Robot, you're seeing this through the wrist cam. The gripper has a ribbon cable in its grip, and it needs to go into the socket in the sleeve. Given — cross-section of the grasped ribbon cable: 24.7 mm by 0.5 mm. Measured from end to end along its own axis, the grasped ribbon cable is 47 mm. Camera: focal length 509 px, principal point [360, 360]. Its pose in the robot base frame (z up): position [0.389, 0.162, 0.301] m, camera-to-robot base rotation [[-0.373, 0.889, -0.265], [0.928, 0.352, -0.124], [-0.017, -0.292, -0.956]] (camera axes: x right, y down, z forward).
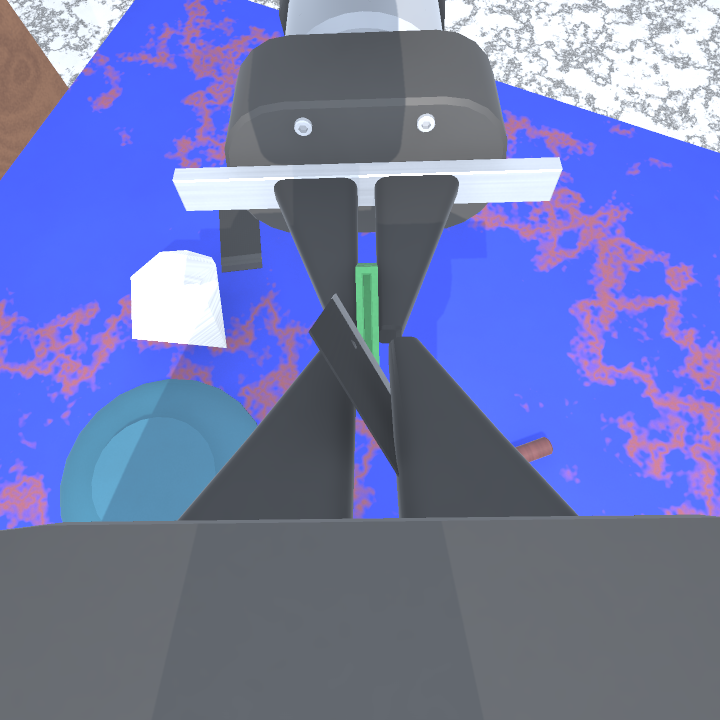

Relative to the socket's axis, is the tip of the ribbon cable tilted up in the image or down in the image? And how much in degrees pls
0.0°

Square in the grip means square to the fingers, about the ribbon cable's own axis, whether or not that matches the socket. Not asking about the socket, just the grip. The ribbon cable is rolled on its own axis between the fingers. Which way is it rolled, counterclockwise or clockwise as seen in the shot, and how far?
Counterclockwise, 29.2°

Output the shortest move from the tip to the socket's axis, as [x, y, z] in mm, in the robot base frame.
[-1.2, 0.3, 0.6]

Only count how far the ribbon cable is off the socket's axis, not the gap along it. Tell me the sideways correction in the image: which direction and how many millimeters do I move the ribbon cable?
Right, 0.7 mm

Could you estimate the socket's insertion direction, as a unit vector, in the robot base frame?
[-0.47, -0.18, -0.87]

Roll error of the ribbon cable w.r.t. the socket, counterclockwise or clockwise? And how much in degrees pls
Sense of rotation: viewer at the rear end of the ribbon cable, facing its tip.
Counterclockwise, 29.2°

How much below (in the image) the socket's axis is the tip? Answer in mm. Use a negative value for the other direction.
1.2

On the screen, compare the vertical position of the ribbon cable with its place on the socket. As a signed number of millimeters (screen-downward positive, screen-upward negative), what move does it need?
-1.2 mm
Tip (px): [364, 342]
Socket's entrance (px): [367, 329]
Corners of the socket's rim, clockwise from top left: [362, 274], [370, 274], [372, 381], [365, 382]
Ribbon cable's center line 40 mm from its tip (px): [360, 396]
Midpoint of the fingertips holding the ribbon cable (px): [372, 355]
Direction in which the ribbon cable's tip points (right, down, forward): [0.02, -0.23, 0.97]
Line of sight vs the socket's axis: 9.6°
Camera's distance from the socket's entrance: 12.2 cm

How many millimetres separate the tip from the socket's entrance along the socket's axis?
Can't tell exactly when looking along the axis: roughly 5 to 19 mm. A side view would help.
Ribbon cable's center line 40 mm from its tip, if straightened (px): [360, 396]
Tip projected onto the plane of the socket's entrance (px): [364, 334]
